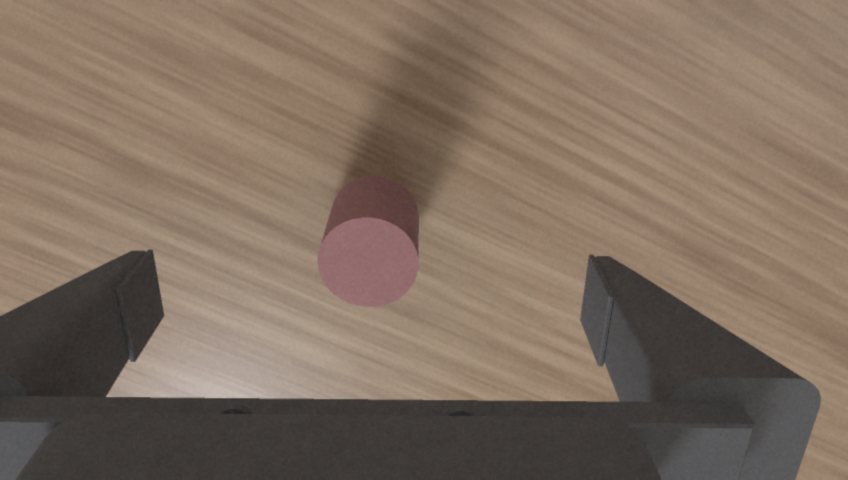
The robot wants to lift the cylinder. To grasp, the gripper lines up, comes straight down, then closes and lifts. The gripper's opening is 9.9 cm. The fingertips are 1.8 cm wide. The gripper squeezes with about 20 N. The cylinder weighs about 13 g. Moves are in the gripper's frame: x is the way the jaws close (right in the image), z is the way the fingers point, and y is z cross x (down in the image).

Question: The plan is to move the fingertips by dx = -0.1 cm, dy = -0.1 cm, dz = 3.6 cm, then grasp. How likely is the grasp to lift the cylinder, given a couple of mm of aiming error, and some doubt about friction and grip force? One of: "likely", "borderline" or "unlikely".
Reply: likely

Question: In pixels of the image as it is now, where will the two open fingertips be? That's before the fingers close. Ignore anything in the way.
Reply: (198, 218) and (552, 222)

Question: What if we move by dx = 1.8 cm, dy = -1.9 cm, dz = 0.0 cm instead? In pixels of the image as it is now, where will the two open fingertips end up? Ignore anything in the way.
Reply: (228, 208) and (674, 214)
